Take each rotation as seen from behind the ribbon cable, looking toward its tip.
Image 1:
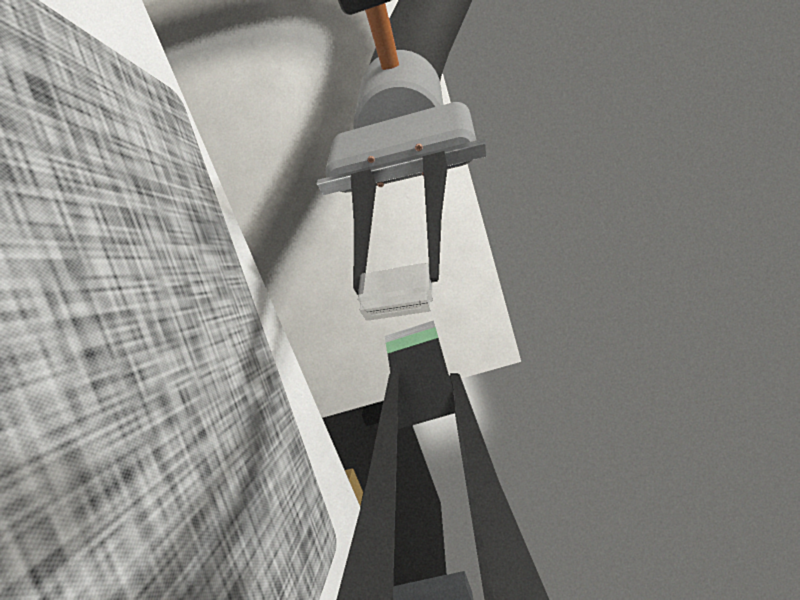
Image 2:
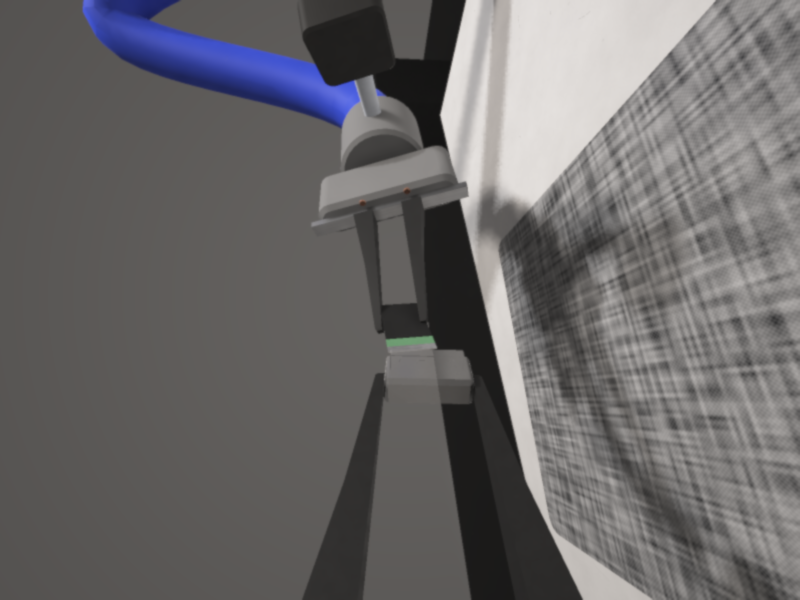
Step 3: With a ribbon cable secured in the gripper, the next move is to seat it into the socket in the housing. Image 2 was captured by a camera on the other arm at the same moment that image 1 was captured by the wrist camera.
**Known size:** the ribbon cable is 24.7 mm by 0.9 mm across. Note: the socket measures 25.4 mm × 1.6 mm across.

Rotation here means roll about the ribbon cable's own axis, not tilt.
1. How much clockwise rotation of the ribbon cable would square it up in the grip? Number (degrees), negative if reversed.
17
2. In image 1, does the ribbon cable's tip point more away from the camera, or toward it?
away
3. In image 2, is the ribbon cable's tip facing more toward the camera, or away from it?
toward
